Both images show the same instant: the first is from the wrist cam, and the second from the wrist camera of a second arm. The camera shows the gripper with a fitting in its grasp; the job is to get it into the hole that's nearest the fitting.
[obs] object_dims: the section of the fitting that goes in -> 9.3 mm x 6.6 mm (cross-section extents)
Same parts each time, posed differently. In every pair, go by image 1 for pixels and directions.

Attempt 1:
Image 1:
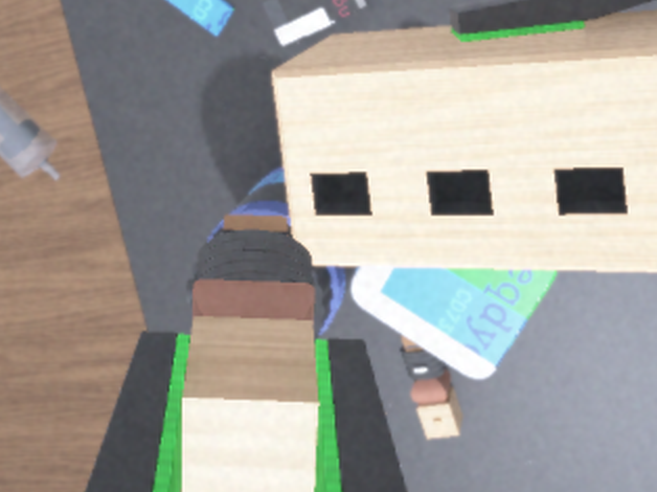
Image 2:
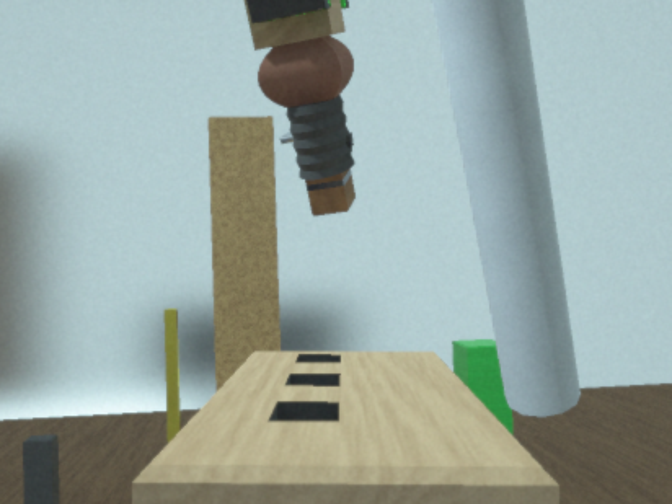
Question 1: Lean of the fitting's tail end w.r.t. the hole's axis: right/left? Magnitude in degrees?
right, 19°
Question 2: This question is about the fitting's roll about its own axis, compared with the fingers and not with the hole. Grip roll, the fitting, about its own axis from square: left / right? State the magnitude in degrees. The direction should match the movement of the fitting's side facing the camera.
0°
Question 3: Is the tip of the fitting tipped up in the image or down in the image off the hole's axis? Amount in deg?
up, 8°
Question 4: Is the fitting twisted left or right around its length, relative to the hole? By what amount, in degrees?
right, 11°
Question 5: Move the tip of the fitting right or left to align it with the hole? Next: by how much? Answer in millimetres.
right, 6 mm
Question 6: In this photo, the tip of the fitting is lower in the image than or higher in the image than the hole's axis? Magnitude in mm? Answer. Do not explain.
higher, 2 mm
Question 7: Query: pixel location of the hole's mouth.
(340, 193)

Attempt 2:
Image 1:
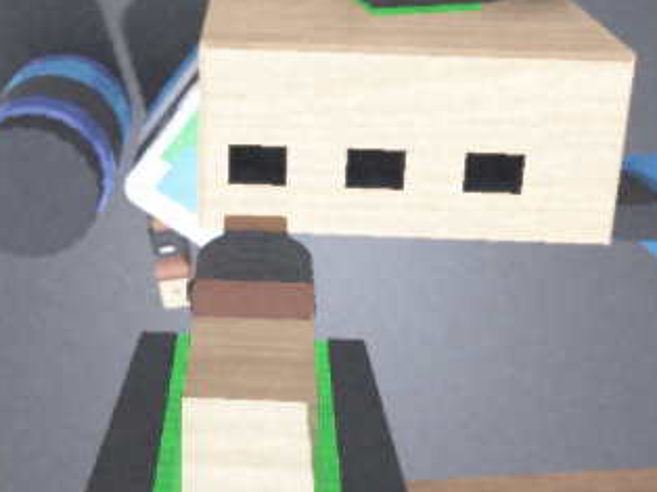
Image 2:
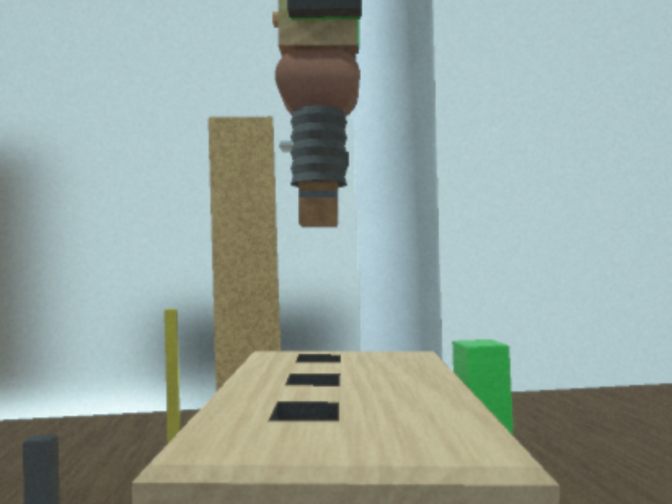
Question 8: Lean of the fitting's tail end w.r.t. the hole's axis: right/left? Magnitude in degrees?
0°
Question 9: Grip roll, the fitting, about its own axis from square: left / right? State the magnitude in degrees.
0°
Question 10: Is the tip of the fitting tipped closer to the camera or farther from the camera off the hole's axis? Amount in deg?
0°
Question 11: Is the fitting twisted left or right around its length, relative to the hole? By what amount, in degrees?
0°
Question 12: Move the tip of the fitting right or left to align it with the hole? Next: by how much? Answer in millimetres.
0 mm
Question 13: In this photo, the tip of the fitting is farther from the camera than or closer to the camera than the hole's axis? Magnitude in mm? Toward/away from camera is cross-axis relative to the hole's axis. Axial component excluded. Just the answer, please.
0 mm
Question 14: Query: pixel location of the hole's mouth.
(257, 165)

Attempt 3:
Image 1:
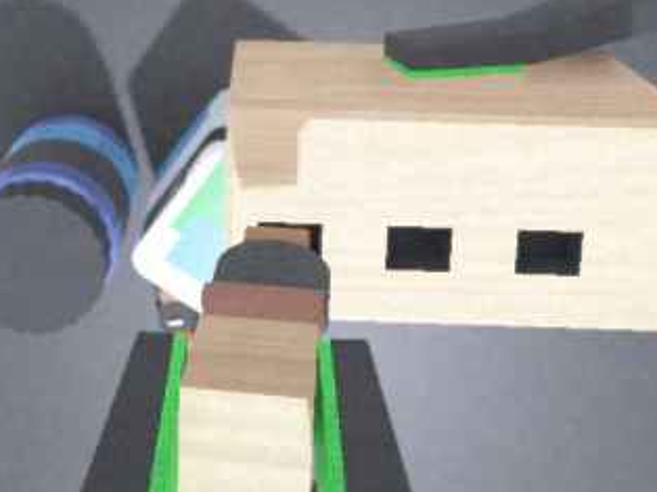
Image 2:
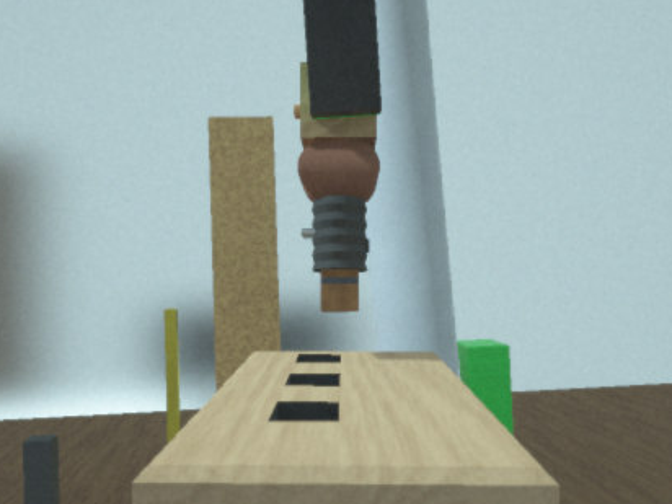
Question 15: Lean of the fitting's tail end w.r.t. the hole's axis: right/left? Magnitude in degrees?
left, 5°
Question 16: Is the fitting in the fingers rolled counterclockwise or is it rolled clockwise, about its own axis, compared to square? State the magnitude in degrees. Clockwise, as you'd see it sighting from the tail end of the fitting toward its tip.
0°
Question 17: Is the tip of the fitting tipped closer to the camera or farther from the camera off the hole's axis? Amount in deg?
0°
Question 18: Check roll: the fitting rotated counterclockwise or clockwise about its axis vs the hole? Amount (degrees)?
0°
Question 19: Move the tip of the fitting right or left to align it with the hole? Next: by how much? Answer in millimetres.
right, 2 mm
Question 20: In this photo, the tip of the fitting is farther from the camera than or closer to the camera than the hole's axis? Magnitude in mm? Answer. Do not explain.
closer, 4 mm
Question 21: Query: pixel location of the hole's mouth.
(289, 245)
